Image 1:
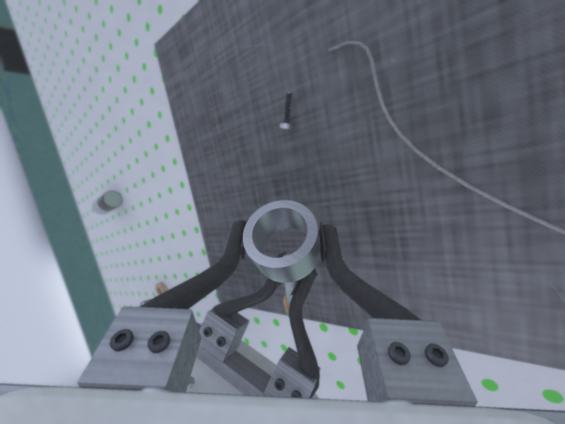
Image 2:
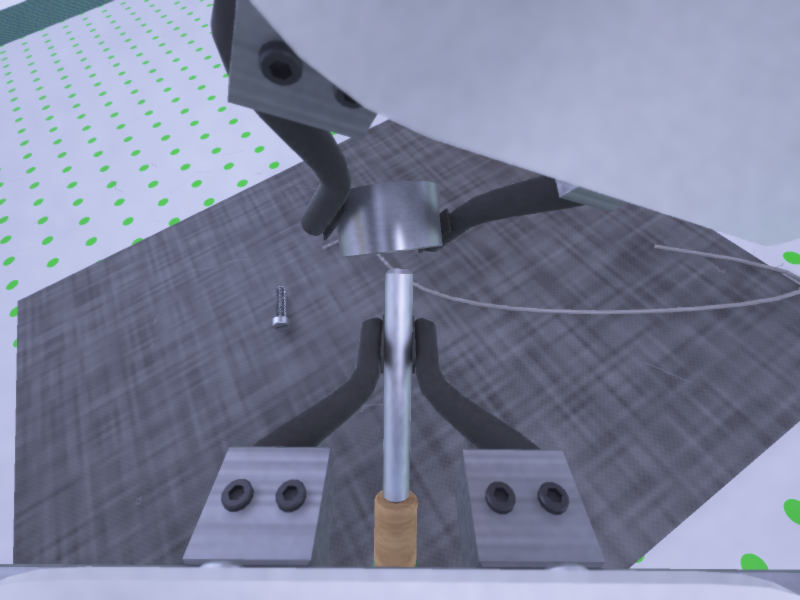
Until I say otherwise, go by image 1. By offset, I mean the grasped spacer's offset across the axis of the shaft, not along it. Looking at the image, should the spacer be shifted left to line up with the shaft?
No

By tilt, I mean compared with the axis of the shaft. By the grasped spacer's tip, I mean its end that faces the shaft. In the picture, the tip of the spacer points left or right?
right

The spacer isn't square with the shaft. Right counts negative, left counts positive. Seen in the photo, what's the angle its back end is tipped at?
9°

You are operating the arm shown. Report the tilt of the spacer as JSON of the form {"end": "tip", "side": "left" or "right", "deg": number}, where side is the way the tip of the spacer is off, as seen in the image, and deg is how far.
{"end": "tip", "side": "right", "deg": 9}

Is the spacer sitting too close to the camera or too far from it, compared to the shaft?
Too far

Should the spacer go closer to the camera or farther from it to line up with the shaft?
Closer

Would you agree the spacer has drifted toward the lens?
No
